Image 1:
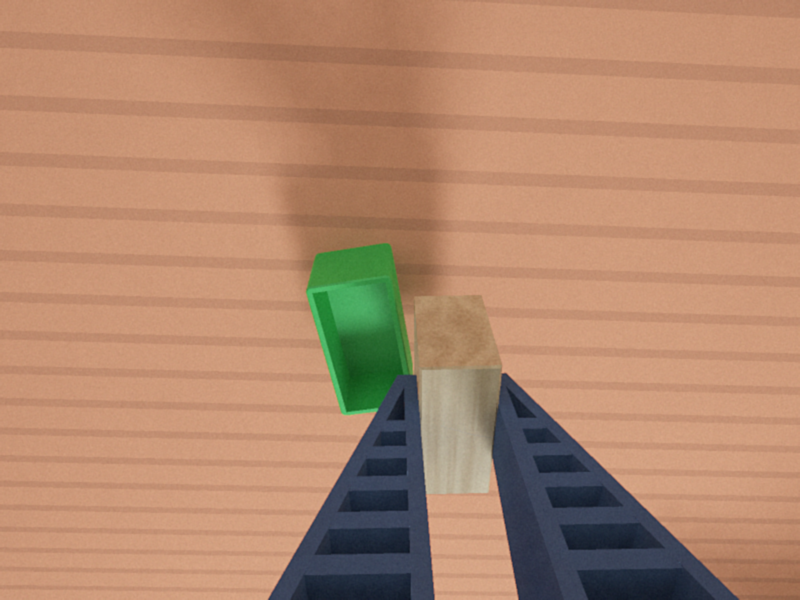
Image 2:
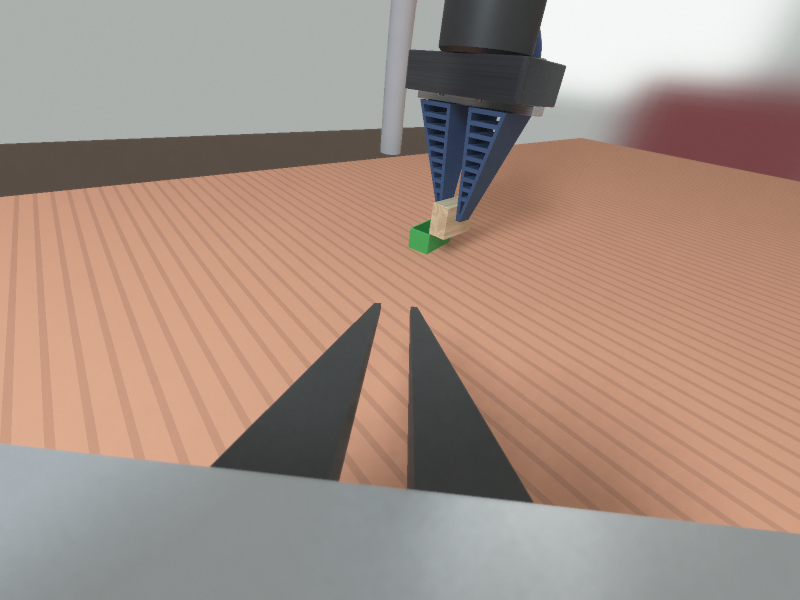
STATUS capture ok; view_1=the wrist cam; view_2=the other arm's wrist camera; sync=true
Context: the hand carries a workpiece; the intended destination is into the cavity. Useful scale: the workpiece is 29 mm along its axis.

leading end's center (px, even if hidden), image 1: (445, 357)
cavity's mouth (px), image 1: (364, 352)
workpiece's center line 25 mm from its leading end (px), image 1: (455, 423)
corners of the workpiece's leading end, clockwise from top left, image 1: (415, 297), (479, 295), (470, 409), (415, 410)
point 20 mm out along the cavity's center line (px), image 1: (361, 402)
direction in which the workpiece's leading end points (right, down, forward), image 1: [-0.01, -0.53, 0.85]
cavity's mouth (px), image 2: (432, 225)
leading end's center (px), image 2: (449, 232)
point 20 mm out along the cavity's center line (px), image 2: (435, 205)
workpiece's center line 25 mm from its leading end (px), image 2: (454, 206)
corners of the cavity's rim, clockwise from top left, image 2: (412, 228), (435, 217), (451, 222), (428, 234)
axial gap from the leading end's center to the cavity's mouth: 1 mm
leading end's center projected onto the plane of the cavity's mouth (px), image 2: (449, 233)
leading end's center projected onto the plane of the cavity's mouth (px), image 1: (444, 354)

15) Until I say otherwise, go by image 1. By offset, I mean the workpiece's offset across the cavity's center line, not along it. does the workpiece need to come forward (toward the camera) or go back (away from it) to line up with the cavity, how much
forward, 2 mm

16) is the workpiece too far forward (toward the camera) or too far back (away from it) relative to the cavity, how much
too far back, 2 mm

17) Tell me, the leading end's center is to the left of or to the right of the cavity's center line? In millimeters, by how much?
right, 22 mm

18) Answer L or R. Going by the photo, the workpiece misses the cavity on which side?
R

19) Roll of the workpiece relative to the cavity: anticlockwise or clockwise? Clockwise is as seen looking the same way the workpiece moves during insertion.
clockwise

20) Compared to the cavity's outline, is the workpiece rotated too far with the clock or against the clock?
with
